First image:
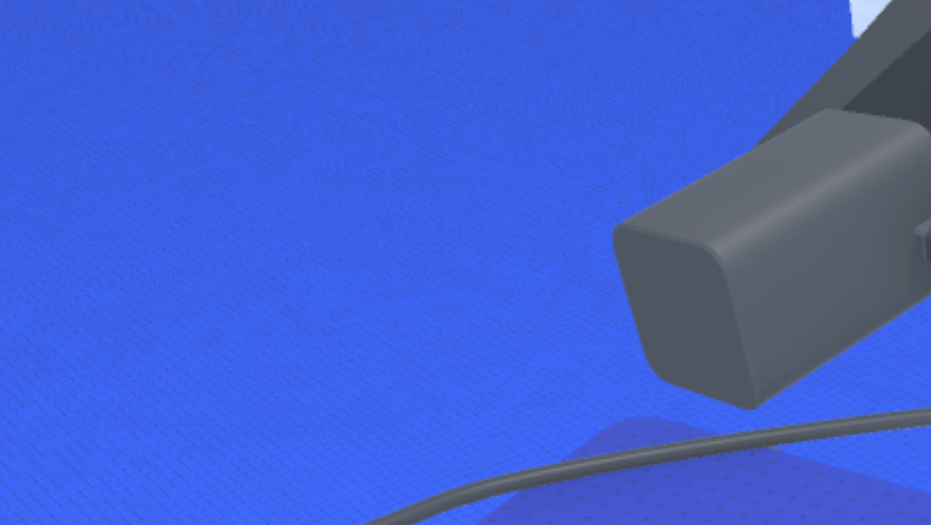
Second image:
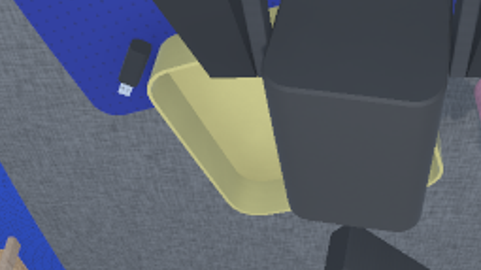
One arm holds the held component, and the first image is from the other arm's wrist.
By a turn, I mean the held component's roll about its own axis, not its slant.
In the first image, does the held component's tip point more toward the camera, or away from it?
Toward

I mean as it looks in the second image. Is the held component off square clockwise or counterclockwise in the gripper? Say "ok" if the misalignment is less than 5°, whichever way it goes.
Clockwise
